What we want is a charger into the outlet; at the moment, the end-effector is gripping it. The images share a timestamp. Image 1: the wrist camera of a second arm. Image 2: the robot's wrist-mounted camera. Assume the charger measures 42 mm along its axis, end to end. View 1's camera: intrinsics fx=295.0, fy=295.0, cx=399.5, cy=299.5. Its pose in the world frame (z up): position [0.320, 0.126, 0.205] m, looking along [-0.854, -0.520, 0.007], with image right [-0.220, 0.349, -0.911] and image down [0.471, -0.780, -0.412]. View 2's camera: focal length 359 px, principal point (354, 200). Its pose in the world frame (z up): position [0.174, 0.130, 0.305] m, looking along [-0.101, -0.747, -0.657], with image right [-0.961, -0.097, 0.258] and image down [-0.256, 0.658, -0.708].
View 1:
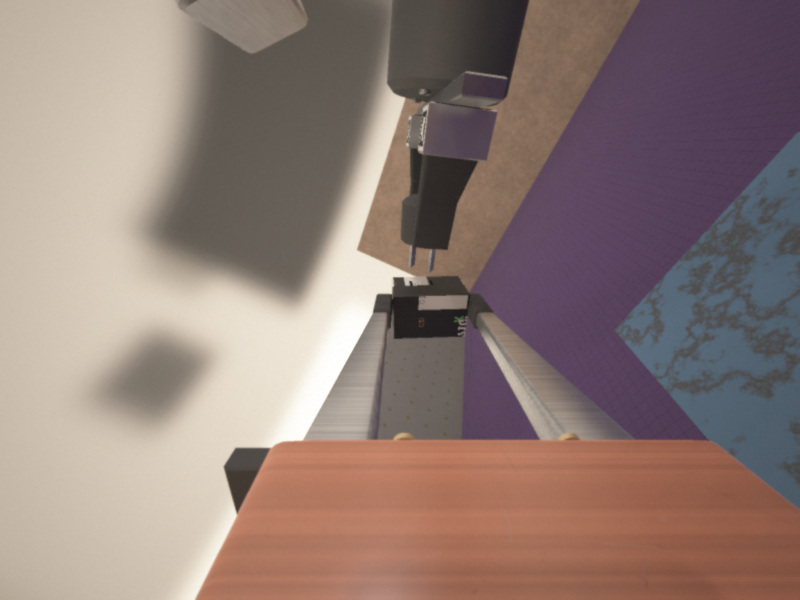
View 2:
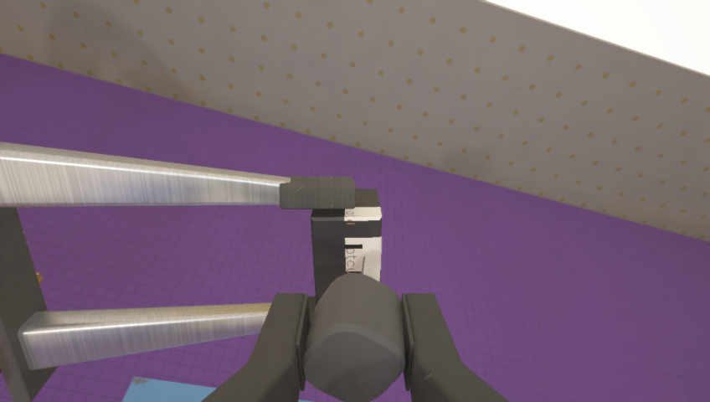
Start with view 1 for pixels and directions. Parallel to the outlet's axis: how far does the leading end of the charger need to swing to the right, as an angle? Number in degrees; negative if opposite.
2
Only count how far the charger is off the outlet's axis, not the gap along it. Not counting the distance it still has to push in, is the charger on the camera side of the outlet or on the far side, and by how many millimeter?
On the far side, 3.0 mm.
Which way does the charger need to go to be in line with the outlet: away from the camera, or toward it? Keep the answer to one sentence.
It needs to go toward the camera.
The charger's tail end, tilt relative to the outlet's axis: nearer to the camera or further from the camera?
nearer
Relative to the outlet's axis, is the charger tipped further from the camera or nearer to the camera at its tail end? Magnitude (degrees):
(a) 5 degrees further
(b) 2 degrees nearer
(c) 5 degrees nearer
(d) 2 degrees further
c
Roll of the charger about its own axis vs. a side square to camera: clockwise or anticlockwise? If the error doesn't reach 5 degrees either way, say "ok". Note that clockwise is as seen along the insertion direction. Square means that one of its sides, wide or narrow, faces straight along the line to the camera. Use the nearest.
clockwise
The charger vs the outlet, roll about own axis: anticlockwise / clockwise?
clockwise
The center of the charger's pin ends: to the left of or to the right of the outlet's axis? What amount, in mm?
left, 0.6 mm
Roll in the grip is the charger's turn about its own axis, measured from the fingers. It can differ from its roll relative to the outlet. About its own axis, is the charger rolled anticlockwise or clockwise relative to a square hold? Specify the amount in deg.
clockwise, 31 degrees
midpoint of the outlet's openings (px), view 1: (421, 282)
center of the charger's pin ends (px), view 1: (420, 269)
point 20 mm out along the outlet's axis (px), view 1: (422, 252)
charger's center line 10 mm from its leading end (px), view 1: (422, 254)
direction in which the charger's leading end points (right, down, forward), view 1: [-0.05, 0.83, 0.56]
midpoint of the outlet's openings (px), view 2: (353, 261)
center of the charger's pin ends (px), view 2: (362, 272)
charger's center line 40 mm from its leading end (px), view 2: (351, 362)
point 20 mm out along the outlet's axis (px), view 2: (353, 293)
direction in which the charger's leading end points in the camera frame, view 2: [0.09, -0.40, 0.91]
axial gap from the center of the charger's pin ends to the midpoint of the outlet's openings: 8.1 mm
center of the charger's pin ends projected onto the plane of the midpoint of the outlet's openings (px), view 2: (362, 261)
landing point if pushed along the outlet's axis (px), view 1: (420, 280)
